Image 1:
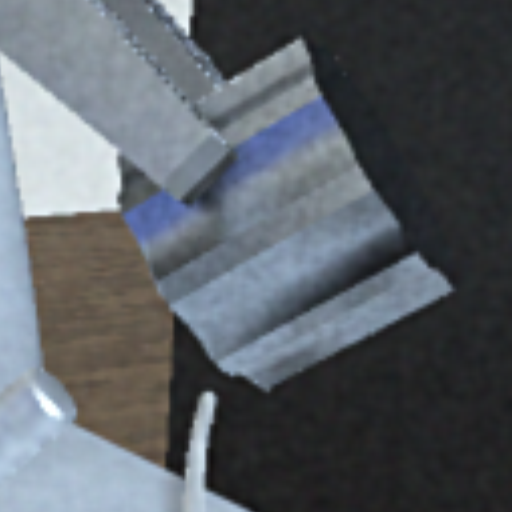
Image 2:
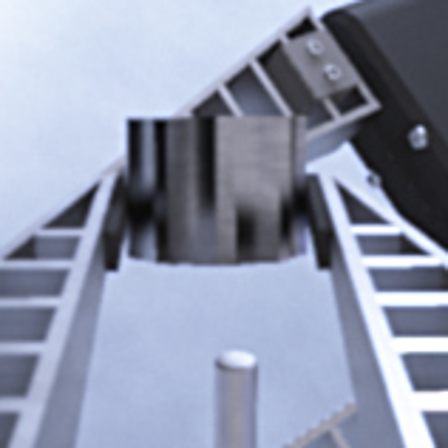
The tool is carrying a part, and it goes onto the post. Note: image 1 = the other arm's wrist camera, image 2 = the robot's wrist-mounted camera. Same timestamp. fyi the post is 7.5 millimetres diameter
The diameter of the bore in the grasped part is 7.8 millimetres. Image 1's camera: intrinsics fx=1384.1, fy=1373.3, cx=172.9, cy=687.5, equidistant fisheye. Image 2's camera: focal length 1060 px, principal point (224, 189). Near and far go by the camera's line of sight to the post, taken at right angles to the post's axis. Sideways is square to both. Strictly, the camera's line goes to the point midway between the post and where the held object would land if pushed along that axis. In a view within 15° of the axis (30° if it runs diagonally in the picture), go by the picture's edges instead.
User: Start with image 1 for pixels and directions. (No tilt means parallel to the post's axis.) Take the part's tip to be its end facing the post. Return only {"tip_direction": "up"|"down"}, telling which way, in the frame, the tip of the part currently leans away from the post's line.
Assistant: {"tip_direction": "up"}
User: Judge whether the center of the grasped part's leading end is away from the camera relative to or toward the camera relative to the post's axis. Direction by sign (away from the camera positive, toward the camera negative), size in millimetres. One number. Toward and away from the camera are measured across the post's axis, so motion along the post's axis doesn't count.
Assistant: 4.2
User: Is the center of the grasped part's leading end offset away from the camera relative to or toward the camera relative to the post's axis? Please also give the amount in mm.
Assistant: Away, 4.2 mm
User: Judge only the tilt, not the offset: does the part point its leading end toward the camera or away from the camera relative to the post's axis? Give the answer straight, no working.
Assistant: Away
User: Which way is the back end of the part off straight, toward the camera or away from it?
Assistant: Toward the camera, by 5.7°.
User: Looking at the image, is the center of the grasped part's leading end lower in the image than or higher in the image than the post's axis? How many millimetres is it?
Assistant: Higher, 0.5 mm
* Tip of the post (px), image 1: (54, 392)
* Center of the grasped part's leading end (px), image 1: (198, 267)
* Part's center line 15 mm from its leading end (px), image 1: (320, 196)
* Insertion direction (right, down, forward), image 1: [-0.75, 0.53, 0.40]
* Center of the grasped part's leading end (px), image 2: (216, 255)
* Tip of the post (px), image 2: (235, 359)
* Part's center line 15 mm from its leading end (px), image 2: (215, 163)
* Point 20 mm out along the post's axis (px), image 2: (235, 247)
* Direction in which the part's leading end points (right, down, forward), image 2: [0.01, 1.00, 0.06]
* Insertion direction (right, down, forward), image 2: [0.00, 0.97, 0.24]
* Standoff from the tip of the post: 19.5 mm
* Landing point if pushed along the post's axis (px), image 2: (217, 366)
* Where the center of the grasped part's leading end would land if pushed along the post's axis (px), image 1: (61, 380)
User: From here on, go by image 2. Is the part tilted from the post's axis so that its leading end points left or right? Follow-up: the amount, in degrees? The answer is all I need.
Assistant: Right, 0.4 degrees
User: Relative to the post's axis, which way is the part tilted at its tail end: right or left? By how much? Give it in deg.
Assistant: Left, 0.4 degrees
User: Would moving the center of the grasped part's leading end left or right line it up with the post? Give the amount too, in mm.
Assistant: Right, 3.1 mm
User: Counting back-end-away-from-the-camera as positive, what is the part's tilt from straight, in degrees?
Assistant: 10.1 degrees
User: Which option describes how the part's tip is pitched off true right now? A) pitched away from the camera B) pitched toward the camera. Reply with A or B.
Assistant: B
